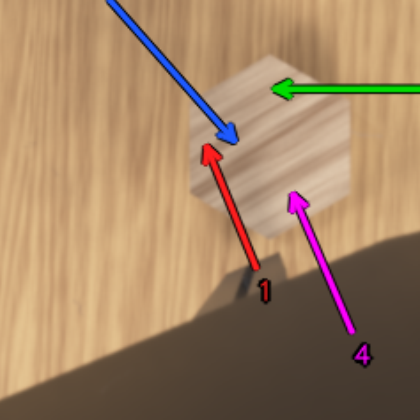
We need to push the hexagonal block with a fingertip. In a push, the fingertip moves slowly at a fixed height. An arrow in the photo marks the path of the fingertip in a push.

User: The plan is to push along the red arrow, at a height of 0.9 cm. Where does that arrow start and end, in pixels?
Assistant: From [256, 267] to [206, 147]

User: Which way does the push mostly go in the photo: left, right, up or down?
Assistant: up

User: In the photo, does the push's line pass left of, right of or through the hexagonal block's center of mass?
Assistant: Left of it

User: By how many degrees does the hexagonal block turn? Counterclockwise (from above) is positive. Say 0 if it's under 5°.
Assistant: -35
